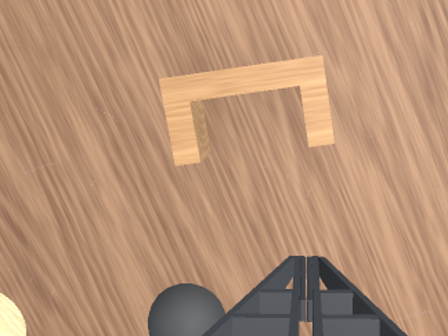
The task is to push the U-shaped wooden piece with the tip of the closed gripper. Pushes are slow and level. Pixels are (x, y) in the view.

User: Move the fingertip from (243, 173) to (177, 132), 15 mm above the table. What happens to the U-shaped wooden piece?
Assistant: It slides, and turns clockwise by about 25° (seen from above).
